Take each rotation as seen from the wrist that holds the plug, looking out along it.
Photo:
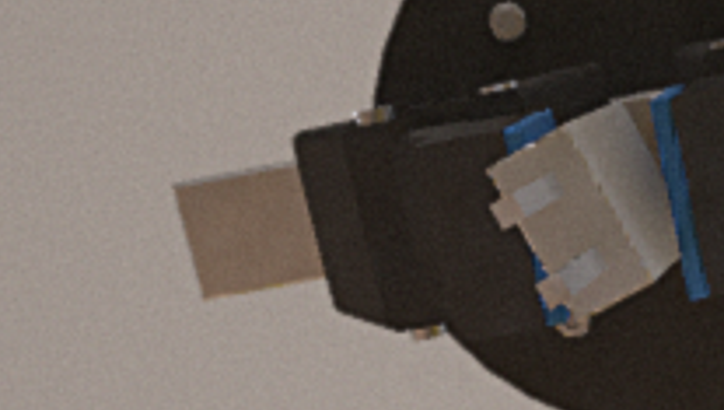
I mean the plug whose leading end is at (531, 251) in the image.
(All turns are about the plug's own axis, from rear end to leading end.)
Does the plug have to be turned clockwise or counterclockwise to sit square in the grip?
counterclockwise

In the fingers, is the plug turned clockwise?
yes
